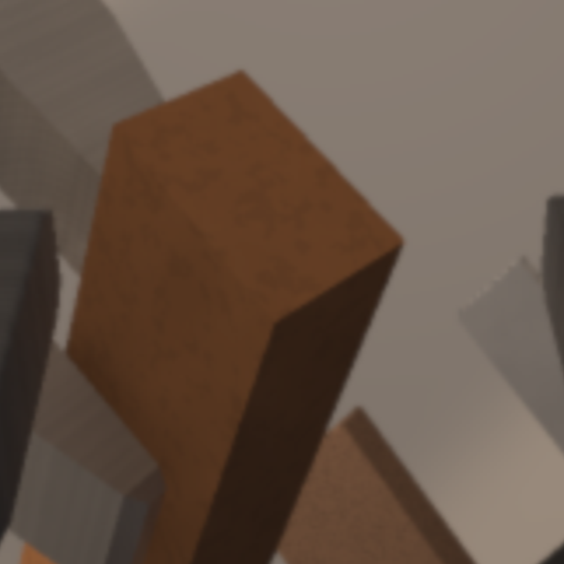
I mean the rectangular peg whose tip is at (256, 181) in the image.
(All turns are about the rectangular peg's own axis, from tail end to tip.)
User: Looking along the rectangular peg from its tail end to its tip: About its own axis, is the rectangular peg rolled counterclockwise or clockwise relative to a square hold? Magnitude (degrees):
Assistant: Counterclockwise, 6°
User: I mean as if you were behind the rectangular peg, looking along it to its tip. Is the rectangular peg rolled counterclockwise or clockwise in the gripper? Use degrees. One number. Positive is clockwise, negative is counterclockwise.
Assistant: -6
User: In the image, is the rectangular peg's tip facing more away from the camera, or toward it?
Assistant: Toward
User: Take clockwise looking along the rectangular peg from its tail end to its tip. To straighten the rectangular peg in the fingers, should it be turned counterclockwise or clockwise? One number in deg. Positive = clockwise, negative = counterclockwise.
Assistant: 6
